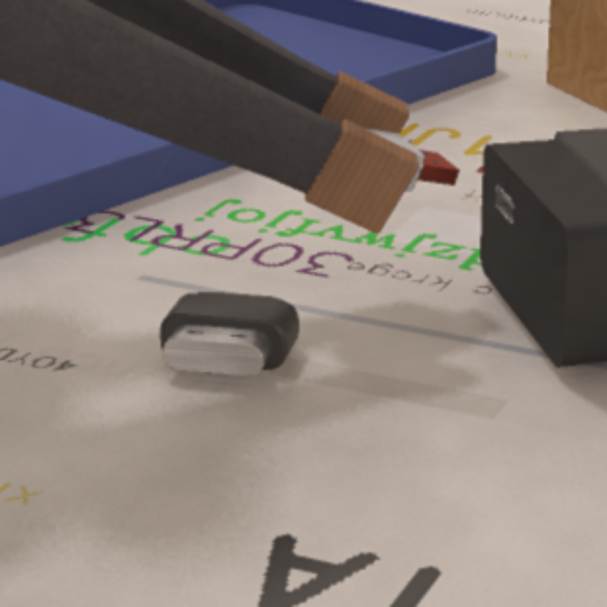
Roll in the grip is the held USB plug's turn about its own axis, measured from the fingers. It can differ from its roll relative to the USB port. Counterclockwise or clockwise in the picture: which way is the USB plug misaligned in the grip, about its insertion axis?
counterclockwise
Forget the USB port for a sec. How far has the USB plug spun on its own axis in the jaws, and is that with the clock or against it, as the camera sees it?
7 degrees against the clock
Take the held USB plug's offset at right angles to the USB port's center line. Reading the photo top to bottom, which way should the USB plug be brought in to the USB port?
Toward the bottom
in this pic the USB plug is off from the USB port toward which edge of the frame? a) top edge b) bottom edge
a
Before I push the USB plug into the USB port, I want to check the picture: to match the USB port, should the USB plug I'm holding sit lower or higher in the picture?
lower
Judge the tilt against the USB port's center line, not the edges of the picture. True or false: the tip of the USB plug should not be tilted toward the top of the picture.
False
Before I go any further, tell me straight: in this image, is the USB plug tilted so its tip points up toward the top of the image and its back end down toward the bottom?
No
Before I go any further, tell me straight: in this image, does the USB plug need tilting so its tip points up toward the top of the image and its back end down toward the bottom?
Yes
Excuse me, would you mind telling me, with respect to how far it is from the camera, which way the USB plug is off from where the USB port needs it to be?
Too far from the camera
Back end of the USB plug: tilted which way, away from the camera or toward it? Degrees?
Toward the camera, 19°
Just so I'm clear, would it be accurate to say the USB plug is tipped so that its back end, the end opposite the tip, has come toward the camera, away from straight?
Yes
